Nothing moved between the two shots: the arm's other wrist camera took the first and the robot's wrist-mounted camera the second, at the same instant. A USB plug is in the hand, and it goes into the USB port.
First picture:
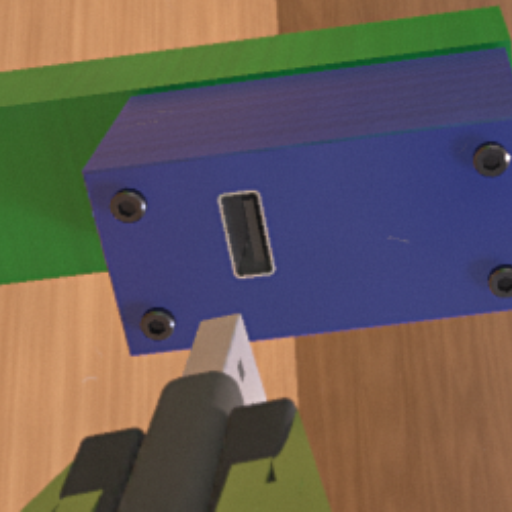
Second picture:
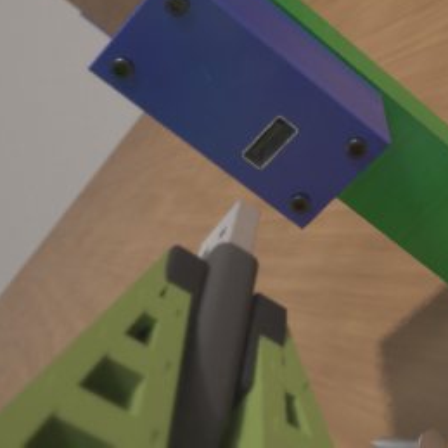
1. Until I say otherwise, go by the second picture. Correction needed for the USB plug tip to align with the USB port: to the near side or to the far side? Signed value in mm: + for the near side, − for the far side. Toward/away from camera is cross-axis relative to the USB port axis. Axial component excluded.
0.0
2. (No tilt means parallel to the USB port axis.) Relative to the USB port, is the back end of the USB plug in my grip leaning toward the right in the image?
No
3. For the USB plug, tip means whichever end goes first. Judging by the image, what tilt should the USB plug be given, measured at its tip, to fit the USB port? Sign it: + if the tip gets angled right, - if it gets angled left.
-2°
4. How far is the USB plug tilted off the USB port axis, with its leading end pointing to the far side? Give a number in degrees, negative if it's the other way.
-2
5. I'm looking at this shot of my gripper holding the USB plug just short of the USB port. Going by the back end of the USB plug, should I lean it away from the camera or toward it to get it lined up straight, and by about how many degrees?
Toward the camera, 2°
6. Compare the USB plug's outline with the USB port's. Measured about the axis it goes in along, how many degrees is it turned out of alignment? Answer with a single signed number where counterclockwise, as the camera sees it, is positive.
+5 degrees
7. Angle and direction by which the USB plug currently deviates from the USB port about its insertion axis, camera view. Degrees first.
5° counterclockwise
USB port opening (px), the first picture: (246, 234)
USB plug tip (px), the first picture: (235, 364)
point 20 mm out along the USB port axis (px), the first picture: (224, 319)
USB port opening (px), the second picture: (269, 142)
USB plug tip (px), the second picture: (231, 228)
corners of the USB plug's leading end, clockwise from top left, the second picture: (239, 198), (261, 211), (223, 257), (201, 244)
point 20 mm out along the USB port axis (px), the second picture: (261, 193)
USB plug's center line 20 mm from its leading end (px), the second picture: (206, 318)
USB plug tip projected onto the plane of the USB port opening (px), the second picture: (251, 139)
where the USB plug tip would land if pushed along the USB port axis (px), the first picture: (269, 219)
